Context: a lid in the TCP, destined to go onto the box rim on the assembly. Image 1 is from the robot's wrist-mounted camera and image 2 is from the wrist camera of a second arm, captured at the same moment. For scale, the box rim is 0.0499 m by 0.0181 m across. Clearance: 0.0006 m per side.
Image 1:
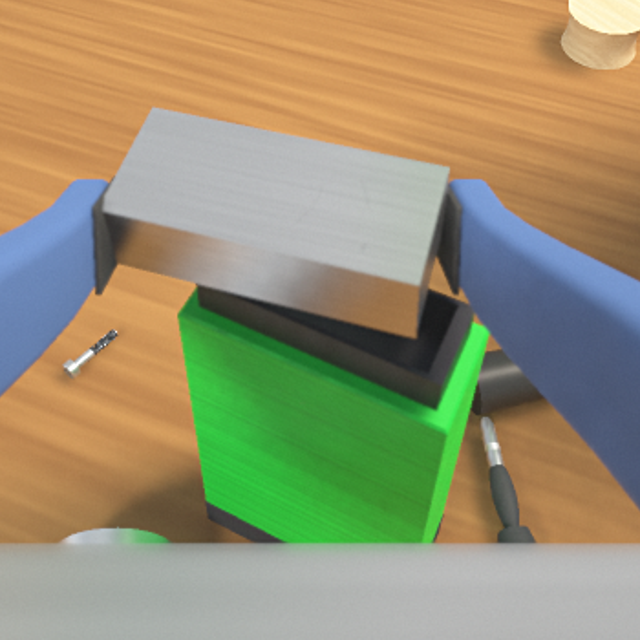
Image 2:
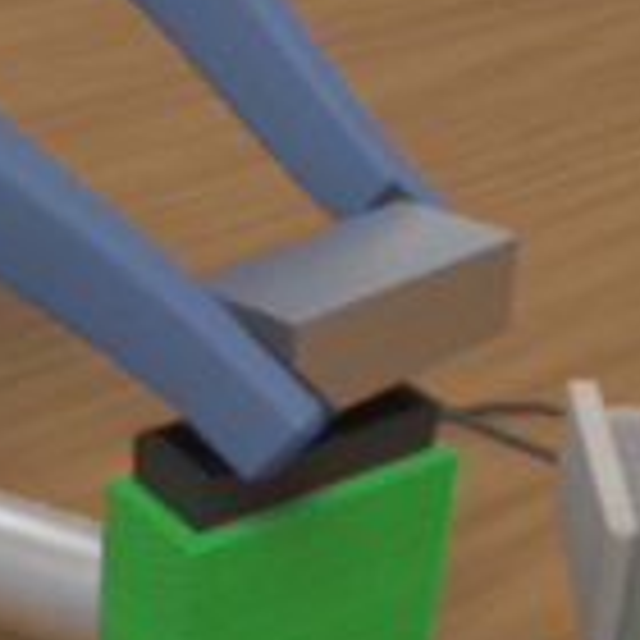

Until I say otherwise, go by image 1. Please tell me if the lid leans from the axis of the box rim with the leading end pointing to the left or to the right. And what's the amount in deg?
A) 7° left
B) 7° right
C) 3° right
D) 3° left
C

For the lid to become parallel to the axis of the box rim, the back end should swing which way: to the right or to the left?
Right
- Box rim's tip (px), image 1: (334, 293)
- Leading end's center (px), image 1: (281, 244)
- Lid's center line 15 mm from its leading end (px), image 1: (275, 197)
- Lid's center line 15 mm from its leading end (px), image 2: (354, 271)
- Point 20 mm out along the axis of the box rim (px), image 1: (337, 225)

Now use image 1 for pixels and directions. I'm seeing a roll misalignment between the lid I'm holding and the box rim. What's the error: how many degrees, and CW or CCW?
9° CCW

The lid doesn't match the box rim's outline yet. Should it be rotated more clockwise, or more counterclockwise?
It should be rotated more clockwise.

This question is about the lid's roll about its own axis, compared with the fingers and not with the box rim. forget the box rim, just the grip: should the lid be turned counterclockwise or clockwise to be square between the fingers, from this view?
counterclockwise

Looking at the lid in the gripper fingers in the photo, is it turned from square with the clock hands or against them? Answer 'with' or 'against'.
with
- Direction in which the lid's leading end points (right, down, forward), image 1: [0.06, 0.66, 0.75]
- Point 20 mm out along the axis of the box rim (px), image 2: (303, 308)
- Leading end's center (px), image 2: (348, 357)
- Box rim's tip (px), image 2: (291, 417)

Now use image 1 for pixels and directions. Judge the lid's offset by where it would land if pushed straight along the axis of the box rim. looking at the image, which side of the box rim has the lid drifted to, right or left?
left

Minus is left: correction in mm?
10 mm

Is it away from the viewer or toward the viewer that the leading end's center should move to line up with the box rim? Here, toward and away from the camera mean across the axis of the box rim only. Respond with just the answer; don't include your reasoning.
Toward

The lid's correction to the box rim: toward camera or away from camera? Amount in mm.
Toward camera, 5 mm.
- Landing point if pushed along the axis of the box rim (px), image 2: (343, 400)
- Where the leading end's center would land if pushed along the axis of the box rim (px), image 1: (282, 271)

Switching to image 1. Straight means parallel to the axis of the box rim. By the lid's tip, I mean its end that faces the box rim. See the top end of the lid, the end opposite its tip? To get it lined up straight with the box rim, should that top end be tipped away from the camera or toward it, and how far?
Away from the camera, 5 degrees.

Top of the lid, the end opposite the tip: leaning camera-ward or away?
Camera-ward
